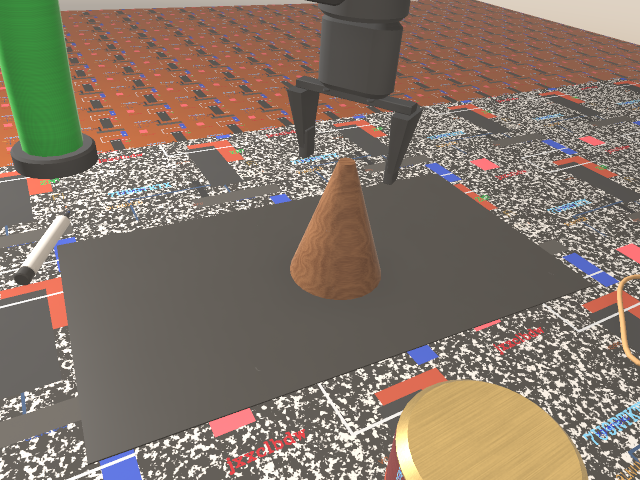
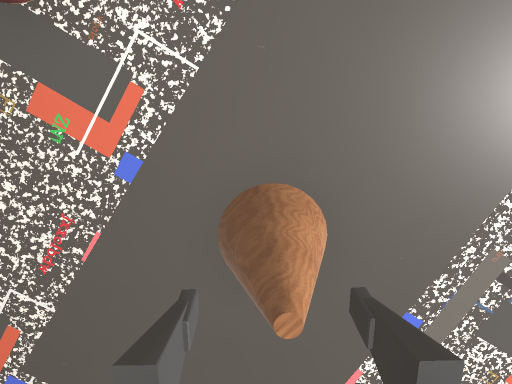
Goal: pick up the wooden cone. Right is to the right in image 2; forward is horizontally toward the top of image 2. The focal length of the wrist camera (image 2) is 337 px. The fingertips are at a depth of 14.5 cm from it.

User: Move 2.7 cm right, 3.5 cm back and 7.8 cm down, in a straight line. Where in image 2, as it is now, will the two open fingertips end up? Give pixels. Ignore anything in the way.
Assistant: (257, 283) and (352, 282)

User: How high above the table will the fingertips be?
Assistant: 3.3 cm

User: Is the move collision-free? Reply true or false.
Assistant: false
